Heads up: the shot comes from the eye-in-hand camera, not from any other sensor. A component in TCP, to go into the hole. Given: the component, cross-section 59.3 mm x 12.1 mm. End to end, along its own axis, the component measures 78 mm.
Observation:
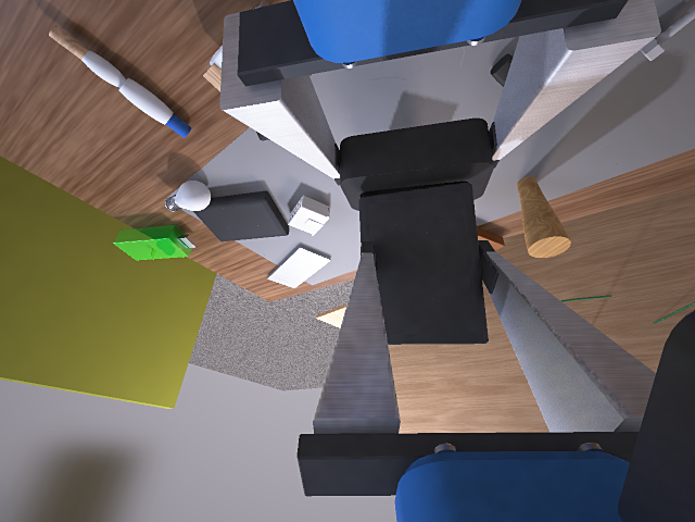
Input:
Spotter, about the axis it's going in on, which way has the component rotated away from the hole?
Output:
Counterclockwise
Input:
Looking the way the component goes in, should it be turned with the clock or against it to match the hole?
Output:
With it
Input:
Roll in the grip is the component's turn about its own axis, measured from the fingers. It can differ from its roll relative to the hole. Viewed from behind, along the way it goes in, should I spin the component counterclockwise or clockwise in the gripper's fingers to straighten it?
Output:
clockwise
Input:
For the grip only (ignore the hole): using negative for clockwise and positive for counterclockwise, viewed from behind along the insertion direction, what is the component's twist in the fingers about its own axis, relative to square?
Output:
17°
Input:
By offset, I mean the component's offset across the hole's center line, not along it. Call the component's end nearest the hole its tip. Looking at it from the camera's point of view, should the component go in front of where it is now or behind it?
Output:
behind
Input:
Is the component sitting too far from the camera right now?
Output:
No
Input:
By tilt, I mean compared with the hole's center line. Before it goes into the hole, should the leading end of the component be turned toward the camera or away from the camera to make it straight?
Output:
away
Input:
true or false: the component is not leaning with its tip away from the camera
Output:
true
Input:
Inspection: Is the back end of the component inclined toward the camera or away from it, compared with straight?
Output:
The back end is inclined 7° away from the camera.
